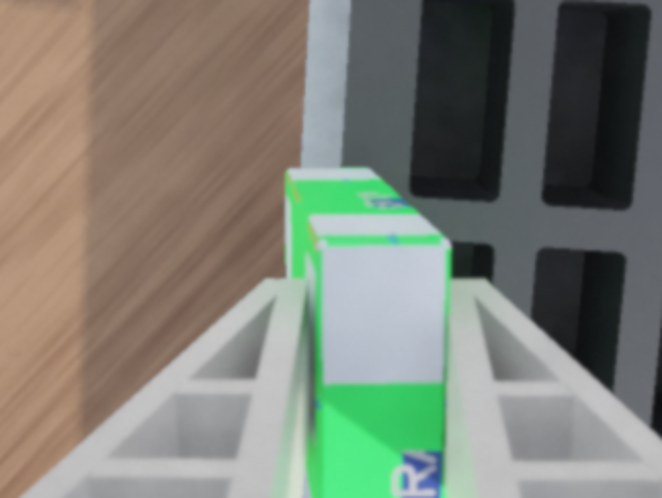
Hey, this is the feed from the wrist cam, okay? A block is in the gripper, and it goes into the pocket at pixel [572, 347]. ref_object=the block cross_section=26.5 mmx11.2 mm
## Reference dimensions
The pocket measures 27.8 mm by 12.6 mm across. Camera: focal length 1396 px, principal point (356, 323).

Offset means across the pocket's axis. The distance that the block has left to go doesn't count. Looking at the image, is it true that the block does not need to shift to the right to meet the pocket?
No
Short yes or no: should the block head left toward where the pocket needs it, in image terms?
No
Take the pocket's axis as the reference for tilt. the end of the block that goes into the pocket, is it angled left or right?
left
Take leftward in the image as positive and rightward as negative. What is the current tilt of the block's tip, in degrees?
5°
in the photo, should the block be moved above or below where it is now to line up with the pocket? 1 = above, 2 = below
2
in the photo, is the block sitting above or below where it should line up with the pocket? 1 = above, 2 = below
1
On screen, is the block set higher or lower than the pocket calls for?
higher
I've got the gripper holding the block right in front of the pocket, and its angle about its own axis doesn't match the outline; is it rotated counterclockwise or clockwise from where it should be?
It's rotated 3° counterclockwise from where it should be.
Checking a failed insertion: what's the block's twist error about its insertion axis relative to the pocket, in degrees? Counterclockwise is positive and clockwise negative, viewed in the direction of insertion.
3°
